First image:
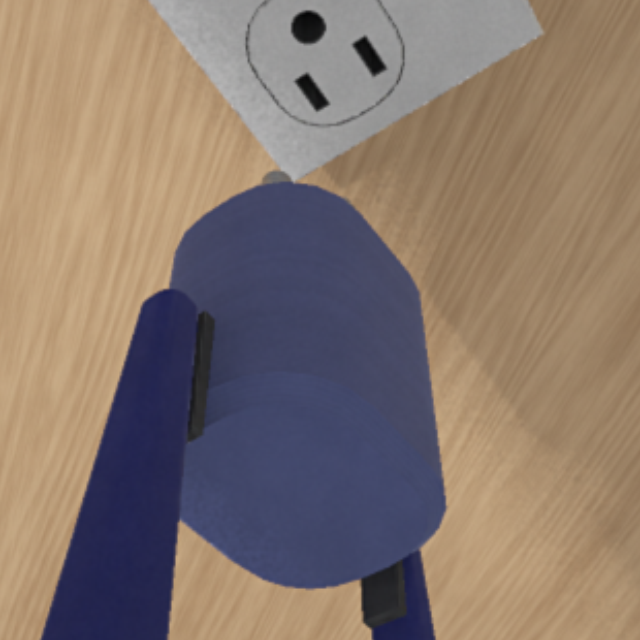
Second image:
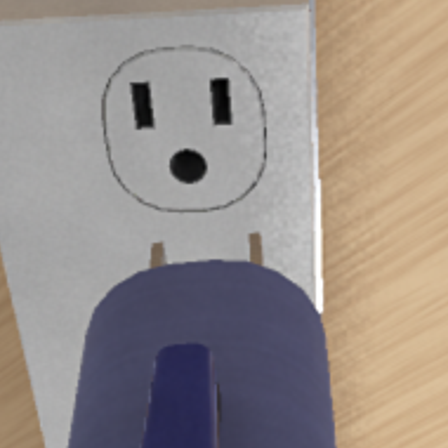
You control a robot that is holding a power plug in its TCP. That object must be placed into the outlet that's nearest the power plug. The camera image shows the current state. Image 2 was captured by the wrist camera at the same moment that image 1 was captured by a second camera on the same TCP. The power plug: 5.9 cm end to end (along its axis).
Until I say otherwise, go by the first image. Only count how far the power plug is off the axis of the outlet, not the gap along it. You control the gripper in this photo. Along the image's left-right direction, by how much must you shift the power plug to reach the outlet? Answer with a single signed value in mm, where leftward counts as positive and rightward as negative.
-6.3 mm
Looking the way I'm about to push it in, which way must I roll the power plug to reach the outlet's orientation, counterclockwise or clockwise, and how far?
Clockwise, 3°.
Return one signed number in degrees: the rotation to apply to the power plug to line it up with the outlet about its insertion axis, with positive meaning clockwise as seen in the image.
3
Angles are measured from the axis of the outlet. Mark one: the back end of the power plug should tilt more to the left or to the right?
right
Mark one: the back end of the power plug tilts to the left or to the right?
left
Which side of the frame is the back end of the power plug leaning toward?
Left
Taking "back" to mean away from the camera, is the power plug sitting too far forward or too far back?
too far back
